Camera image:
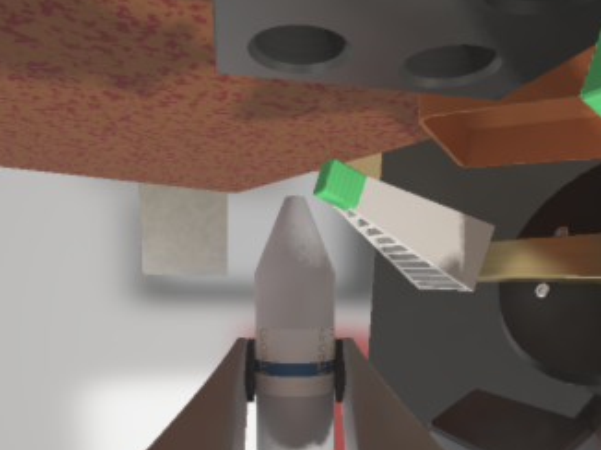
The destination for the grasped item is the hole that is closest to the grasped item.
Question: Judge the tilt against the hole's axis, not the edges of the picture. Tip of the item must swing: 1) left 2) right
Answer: 2
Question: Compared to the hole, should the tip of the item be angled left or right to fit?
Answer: Right.
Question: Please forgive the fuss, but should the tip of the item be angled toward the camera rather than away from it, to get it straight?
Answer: Yes
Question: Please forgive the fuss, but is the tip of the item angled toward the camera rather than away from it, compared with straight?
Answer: No
